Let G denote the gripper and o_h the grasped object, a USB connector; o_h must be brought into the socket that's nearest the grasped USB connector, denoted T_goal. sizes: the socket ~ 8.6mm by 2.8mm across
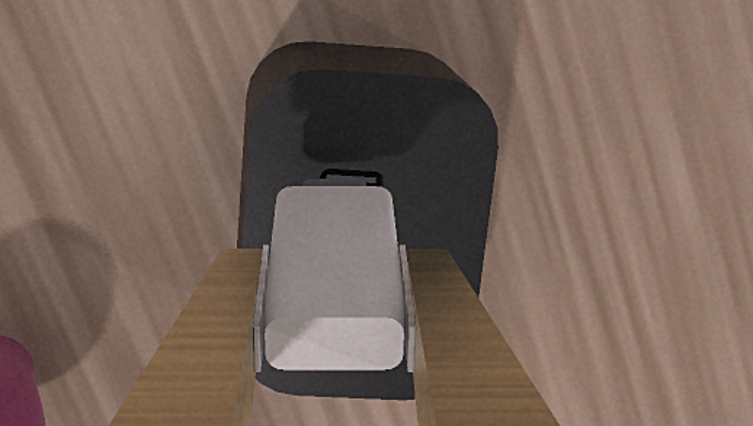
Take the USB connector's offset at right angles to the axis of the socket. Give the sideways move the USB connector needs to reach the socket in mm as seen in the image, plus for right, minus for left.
+2.9 mm
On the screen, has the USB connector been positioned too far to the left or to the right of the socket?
It has been positioned too far to the left.
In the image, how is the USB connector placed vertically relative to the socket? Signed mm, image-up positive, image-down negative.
+0.8 mm
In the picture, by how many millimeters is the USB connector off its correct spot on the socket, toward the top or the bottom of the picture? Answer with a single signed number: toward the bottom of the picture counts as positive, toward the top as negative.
-0.8 mm
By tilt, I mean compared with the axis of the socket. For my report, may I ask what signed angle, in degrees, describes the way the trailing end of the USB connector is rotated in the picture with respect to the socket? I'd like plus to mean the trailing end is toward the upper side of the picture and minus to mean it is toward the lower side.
-6°
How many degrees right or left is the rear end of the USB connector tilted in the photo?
5° left.
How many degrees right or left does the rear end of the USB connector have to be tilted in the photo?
5° right.
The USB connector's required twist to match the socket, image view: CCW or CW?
CW
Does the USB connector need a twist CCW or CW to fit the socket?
It needs a 5° twist CW.
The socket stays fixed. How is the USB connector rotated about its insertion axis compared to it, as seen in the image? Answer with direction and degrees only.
counterclockwise 5 degrees
